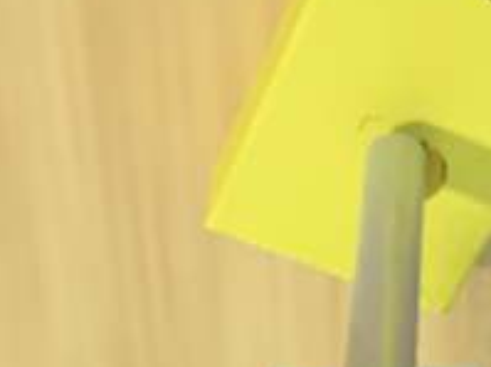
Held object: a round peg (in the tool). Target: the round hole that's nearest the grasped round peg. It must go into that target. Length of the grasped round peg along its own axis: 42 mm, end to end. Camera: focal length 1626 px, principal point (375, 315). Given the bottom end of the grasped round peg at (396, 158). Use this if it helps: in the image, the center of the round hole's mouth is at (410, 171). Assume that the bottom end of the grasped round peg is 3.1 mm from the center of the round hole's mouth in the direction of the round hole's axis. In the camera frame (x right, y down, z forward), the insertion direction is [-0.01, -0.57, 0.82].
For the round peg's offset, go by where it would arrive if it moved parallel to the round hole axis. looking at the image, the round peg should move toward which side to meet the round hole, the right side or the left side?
the right side
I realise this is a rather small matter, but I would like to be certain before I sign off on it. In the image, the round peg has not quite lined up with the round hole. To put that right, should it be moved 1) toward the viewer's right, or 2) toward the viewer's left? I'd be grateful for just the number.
1
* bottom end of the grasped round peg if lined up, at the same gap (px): (411, 187)
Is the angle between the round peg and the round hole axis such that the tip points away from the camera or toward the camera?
toward
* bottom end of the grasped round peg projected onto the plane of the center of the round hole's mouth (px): (395, 142)
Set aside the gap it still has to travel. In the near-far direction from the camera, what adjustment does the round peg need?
Move it farther from the camera.
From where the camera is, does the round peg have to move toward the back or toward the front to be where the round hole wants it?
back
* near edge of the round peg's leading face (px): (394, 132)
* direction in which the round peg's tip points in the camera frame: [0.05, -0.65, 0.76]
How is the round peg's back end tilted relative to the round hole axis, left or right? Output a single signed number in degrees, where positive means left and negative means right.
4
